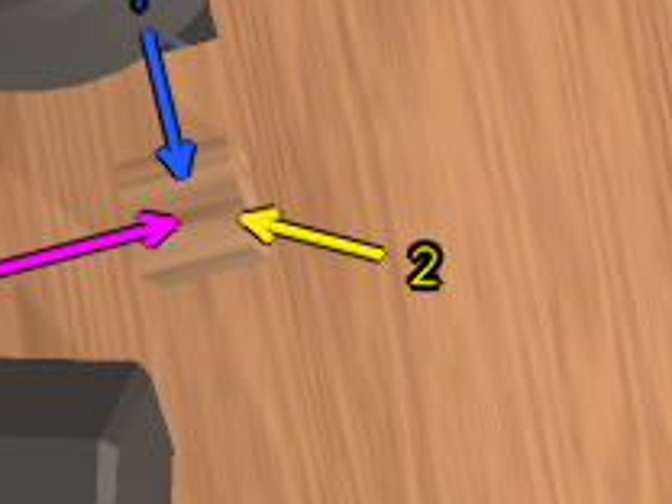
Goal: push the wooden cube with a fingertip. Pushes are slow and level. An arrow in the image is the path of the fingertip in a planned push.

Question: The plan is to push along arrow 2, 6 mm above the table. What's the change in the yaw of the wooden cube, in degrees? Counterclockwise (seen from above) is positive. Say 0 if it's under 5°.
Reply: 0
